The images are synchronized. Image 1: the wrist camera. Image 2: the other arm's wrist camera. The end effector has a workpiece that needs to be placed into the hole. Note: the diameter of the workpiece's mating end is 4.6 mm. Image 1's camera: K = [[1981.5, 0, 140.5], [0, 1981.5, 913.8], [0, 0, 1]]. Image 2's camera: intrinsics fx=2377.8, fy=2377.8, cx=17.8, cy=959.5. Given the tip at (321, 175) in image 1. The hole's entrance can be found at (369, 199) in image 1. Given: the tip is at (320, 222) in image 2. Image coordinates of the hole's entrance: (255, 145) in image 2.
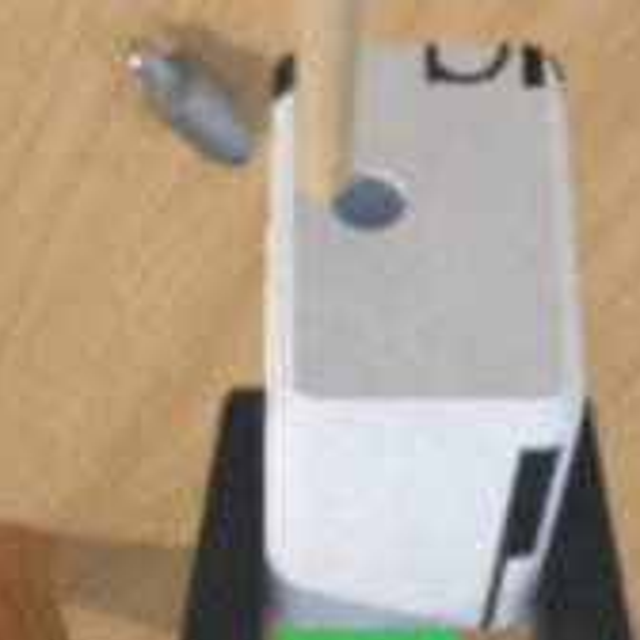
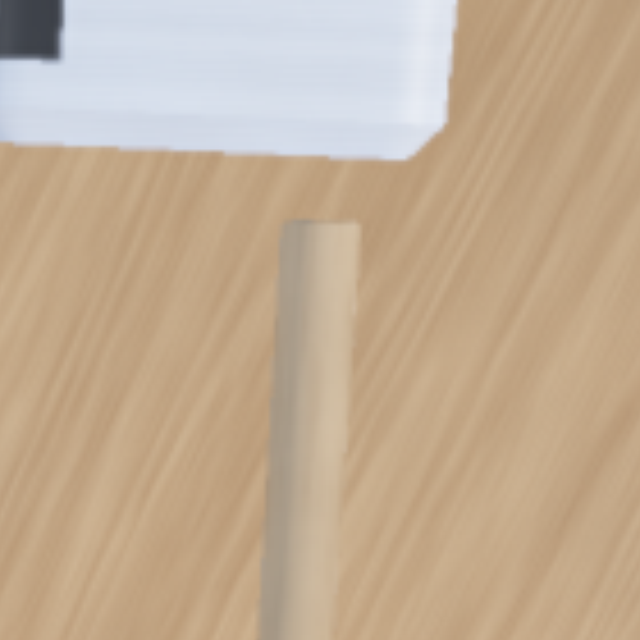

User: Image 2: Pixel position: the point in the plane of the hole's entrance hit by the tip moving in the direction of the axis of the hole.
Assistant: (326, 149)
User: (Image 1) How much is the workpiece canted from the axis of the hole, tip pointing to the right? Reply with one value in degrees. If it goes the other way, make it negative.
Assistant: 0
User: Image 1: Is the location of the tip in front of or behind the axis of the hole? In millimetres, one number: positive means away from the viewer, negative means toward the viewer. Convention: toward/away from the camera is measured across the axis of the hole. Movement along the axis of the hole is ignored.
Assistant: -1
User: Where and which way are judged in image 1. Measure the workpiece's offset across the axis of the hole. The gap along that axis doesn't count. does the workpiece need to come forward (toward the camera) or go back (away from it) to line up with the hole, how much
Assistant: back, 1 mm
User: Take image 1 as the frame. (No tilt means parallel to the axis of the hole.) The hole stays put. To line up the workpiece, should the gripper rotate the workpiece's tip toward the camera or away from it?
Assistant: Rotate the tip 5° toward the camera.
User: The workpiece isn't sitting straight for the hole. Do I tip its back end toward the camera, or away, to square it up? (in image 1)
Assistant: Away
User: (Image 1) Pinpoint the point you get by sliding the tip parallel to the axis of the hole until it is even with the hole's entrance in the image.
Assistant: (319, 211)
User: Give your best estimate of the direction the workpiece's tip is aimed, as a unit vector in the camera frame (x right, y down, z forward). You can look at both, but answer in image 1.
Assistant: [0.06, 0.30, 0.95]
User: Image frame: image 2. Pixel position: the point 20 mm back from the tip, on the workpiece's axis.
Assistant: (299, 574)
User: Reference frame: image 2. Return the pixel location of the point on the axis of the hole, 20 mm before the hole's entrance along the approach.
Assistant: (230, 497)
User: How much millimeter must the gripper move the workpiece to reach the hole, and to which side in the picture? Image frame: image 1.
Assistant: 4 mm to the right
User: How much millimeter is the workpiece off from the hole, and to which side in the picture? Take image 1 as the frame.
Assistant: 4 mm to the left
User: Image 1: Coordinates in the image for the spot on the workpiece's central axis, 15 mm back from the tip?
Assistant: (328, 37)
